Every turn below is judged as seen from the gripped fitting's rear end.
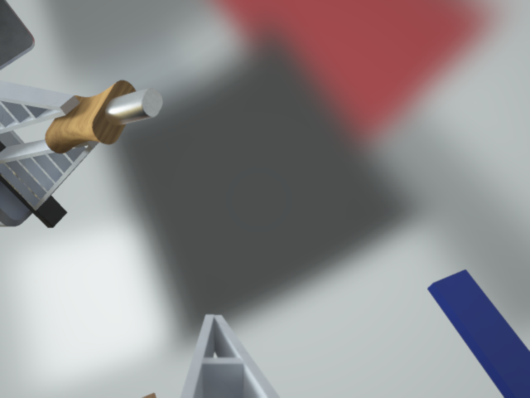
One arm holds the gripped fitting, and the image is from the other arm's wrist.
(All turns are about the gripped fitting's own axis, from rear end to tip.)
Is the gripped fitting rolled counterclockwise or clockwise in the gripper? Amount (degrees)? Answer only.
13.7 deg clockwise
